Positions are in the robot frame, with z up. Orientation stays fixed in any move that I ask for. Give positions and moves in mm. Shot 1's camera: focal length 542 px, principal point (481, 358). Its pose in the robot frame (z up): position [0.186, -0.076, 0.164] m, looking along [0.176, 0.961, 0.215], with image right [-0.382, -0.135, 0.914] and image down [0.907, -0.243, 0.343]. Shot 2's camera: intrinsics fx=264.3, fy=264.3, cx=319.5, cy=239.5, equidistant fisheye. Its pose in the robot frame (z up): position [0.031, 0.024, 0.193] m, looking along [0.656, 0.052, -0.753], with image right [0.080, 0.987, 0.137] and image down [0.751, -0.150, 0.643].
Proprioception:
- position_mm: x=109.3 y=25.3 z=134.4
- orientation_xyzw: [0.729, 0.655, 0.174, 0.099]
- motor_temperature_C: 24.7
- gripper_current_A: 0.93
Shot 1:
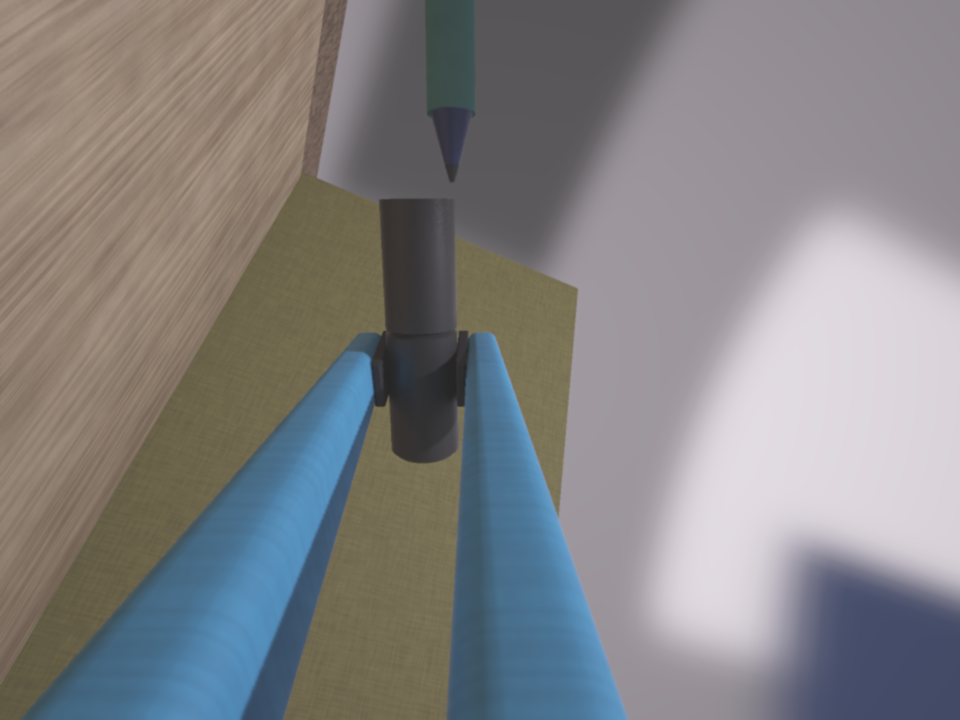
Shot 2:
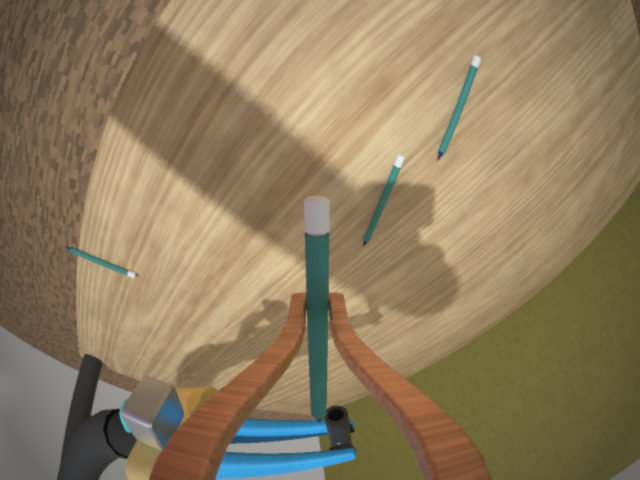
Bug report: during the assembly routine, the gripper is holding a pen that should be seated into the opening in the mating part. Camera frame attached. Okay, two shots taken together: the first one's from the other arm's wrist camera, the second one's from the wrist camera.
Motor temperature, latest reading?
24.7 C
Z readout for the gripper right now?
134.4 mm
